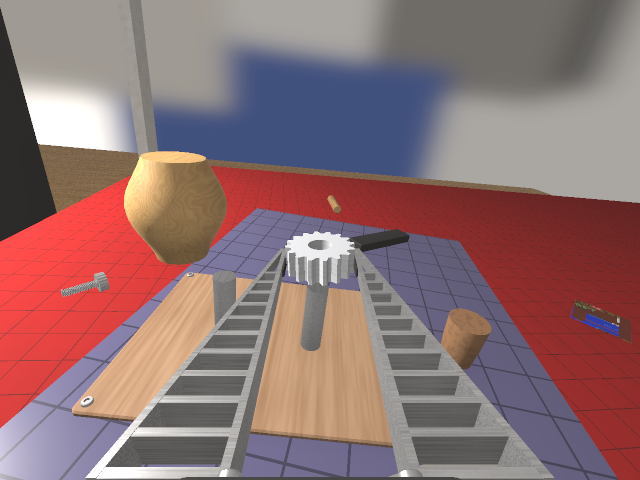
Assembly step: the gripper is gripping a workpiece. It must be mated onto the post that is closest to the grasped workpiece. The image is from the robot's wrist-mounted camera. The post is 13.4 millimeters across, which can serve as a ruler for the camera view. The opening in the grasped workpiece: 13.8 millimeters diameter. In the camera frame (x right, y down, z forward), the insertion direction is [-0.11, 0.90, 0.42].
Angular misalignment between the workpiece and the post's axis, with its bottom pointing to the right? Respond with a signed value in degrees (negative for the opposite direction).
7

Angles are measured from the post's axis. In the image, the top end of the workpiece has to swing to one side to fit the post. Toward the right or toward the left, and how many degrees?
Toward the right, 7°
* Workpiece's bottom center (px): (320, 267)
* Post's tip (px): (318, 286)
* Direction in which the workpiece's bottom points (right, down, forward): [0.00, 0.91, 0.41]
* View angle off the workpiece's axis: 61°
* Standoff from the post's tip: 1.28 cm
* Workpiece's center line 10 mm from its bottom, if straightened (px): (322, 252)
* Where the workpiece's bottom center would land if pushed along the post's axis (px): (317, 285)
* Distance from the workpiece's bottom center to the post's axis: 0.11 cm
